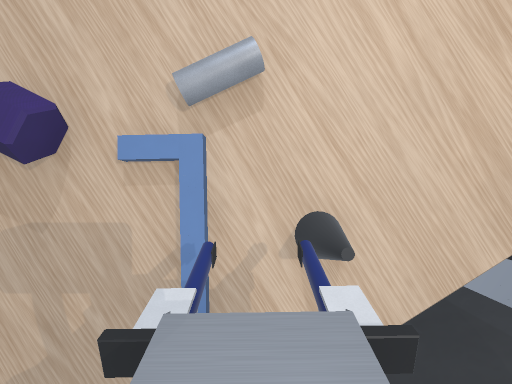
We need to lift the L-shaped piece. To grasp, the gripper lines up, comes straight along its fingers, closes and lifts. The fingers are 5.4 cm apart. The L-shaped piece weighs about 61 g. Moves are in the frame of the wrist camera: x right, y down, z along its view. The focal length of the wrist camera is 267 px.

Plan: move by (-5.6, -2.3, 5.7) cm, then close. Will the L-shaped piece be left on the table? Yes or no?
No
